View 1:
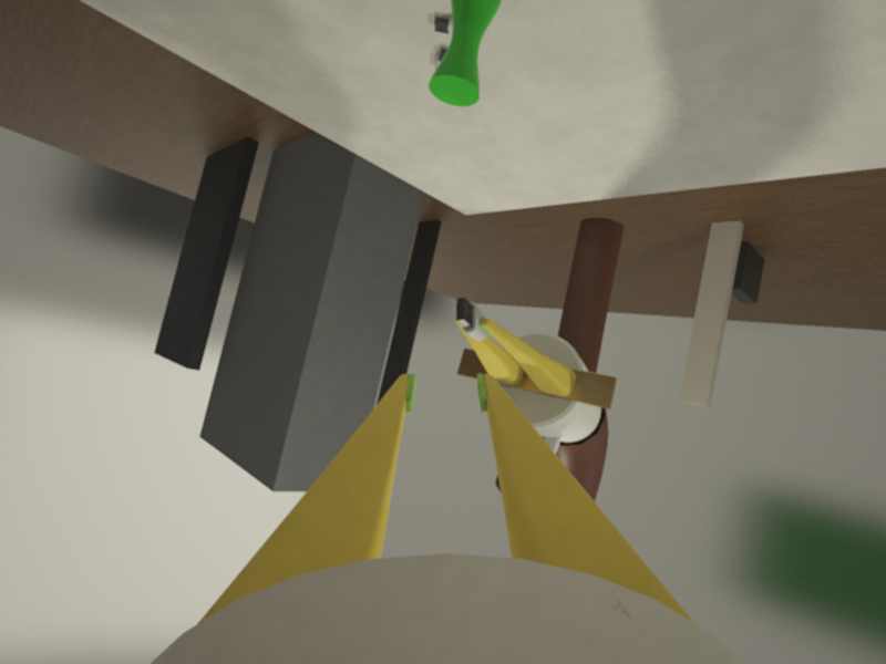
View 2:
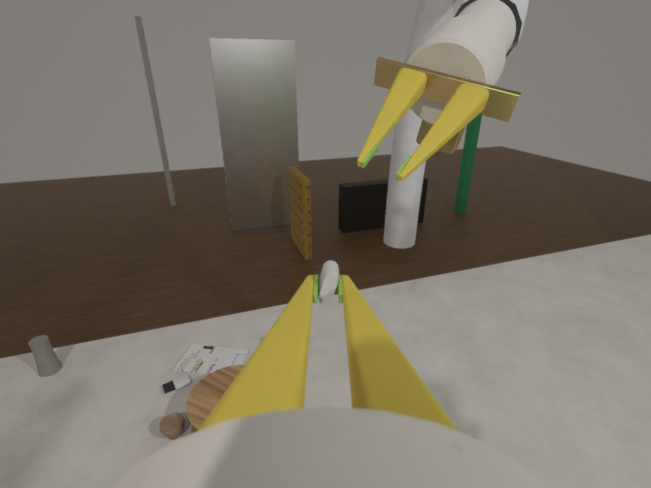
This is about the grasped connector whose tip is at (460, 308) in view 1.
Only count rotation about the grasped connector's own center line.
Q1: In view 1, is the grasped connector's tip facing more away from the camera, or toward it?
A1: toward

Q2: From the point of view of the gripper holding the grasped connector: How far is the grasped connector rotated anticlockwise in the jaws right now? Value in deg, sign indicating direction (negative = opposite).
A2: -16
